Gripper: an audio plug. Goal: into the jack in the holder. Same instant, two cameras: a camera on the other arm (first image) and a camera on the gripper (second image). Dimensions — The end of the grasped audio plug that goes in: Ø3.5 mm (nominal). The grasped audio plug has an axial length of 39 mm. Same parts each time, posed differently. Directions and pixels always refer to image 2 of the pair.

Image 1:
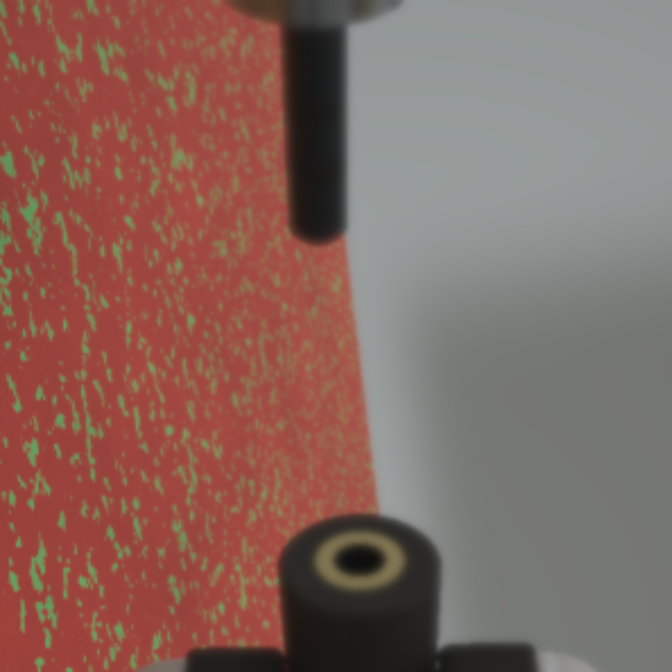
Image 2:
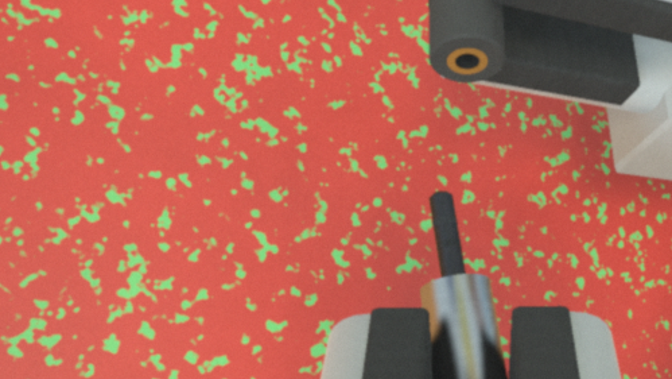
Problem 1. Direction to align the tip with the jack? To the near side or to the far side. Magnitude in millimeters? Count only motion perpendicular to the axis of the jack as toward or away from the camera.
Near side, 0.7 mm

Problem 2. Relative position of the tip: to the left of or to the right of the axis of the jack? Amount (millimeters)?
Left, 4.5 mm

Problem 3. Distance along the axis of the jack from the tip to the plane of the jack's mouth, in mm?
22.2 mm

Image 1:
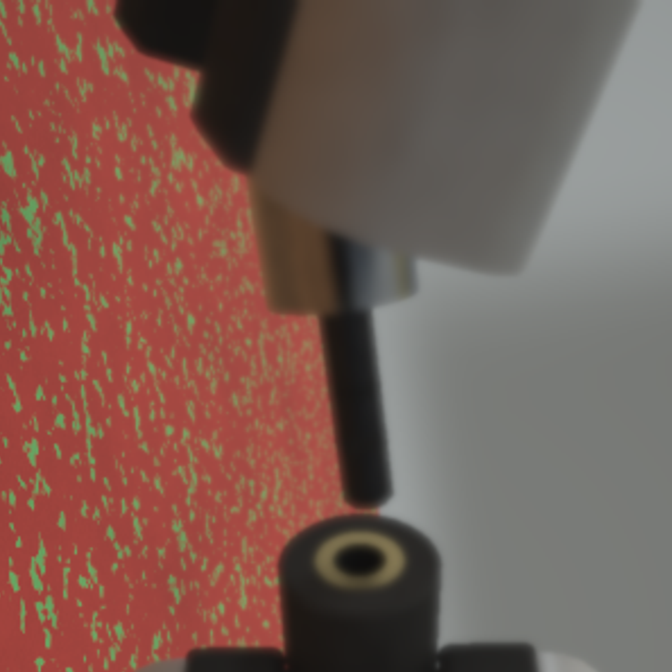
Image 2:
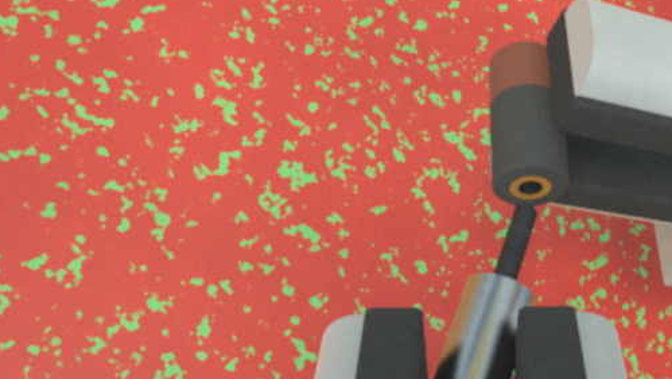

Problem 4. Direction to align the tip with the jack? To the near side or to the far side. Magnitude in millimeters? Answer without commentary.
Far side, 1.1 mm

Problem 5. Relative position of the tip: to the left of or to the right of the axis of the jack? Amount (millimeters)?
Left, 0.7 mm

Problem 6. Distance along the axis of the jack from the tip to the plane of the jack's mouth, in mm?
4.2 mm

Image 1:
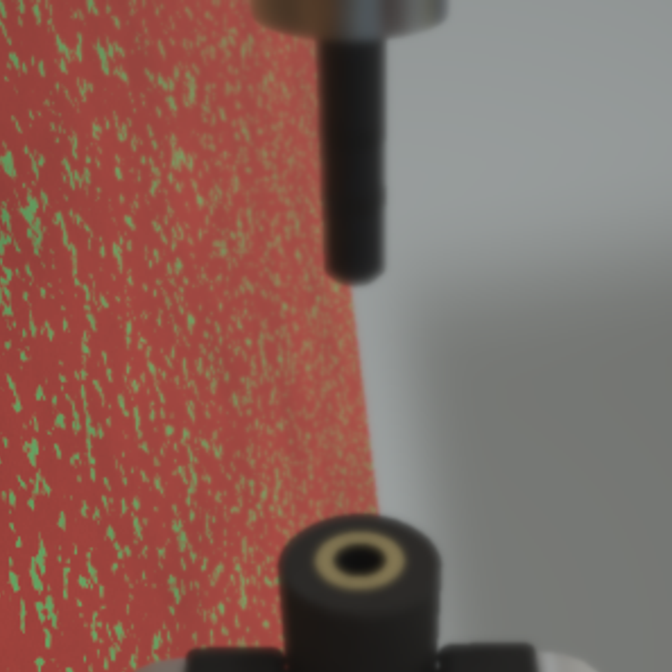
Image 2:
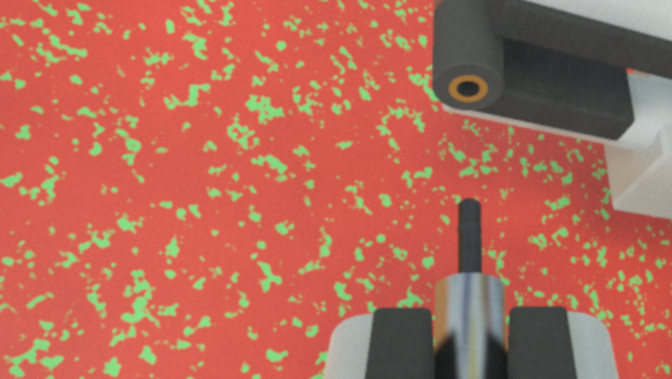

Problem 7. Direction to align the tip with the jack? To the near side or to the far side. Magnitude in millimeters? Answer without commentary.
0.0 mm

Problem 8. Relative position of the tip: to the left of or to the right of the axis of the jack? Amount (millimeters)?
0.0 mm

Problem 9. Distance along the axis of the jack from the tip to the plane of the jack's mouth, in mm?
21.5 mm

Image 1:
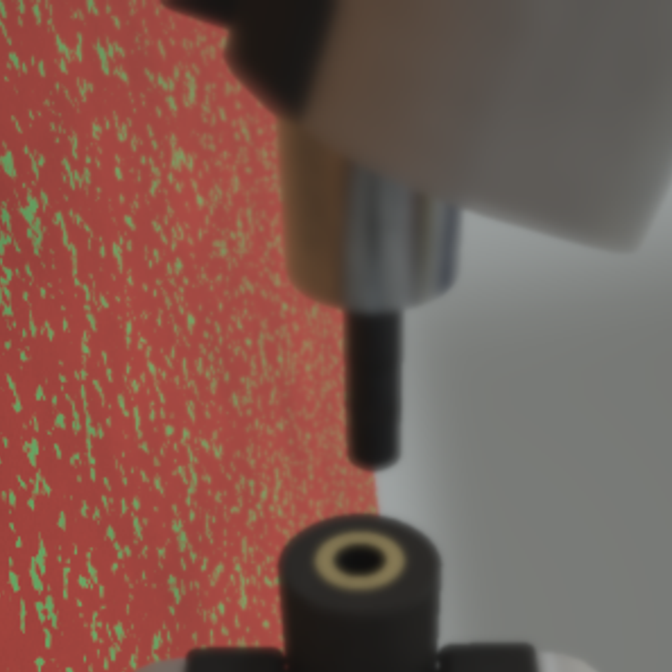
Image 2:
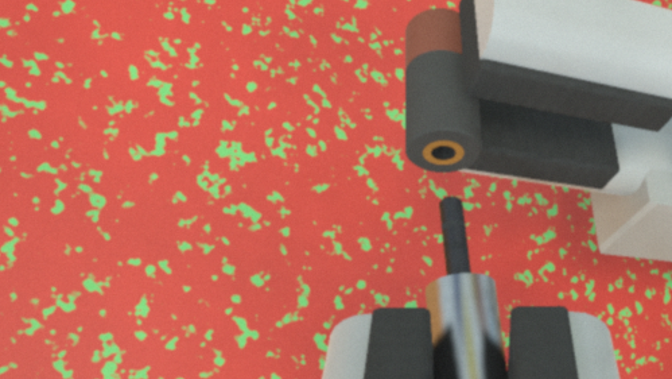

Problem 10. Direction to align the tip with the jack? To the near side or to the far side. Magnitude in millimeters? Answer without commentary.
Far side, 0.8 mm

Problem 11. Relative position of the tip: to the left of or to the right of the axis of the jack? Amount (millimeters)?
Right, 0.8 mm

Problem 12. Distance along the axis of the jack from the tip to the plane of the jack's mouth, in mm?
9.0 mm
